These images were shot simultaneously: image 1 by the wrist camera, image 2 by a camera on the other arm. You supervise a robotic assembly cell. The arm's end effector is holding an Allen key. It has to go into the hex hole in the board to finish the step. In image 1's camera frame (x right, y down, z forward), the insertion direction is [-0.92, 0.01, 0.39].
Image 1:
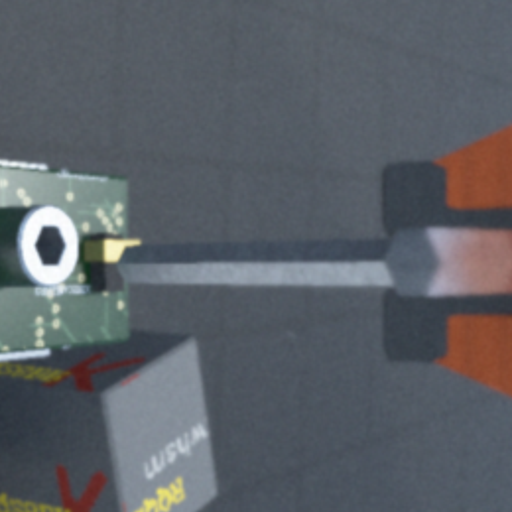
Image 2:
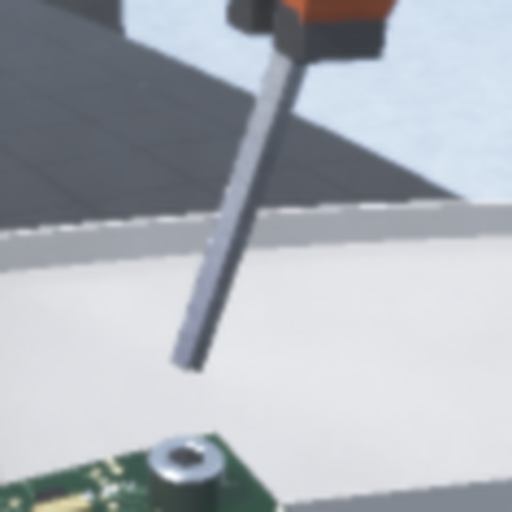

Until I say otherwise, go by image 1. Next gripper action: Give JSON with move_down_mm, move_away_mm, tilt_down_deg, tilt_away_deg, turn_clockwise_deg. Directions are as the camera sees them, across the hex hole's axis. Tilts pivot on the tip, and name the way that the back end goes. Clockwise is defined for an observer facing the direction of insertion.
{"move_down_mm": -2.3, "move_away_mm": 0.5, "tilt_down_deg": 0, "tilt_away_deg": 17, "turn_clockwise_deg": 0}
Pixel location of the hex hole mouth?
(50, 245)
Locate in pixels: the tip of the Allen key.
(132, 263)
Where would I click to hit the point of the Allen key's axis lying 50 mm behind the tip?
(473, 261)
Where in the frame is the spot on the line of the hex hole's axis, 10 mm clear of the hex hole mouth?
(118, 244)
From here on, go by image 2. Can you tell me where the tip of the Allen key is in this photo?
(186, 364)
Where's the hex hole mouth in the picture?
(186, 455)
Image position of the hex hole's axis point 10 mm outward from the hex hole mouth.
(190, 390)
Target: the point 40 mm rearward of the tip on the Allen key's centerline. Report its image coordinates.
(287, 68)
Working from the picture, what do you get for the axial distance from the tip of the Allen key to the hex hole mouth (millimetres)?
12.4 mm
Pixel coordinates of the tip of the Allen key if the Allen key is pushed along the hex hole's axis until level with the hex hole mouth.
(181, 445)
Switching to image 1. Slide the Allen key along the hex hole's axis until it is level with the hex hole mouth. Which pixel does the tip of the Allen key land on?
(48, 265)
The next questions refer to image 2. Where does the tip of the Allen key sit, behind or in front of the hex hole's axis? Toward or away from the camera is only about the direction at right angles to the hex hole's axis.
Behind
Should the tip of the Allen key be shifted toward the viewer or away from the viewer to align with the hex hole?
Toward
